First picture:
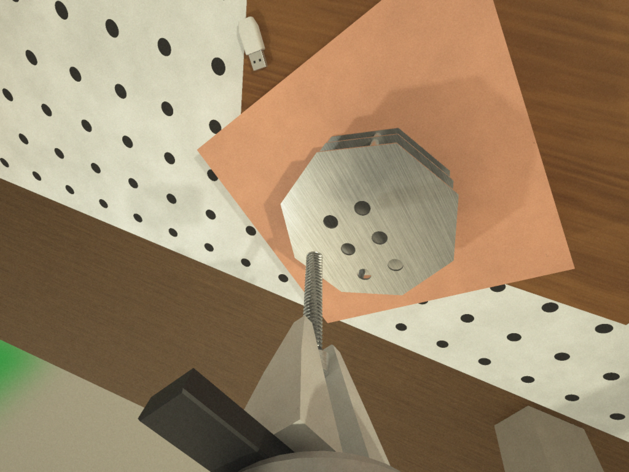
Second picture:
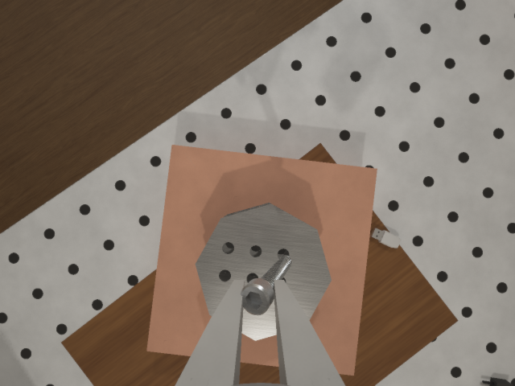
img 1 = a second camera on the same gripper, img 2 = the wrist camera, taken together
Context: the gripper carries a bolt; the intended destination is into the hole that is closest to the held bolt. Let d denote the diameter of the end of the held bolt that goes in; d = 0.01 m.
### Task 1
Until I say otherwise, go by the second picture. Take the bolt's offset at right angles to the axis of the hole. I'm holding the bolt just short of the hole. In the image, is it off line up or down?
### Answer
up

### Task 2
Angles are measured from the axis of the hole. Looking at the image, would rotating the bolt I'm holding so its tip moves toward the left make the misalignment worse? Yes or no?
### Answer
No

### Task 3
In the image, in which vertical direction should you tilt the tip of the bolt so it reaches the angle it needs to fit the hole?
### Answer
Down

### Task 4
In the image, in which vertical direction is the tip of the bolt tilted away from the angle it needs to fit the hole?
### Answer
Up

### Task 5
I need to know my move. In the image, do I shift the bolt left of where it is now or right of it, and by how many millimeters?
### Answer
Right of it, 2 mm

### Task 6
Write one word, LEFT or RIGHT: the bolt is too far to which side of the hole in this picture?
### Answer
LEFT
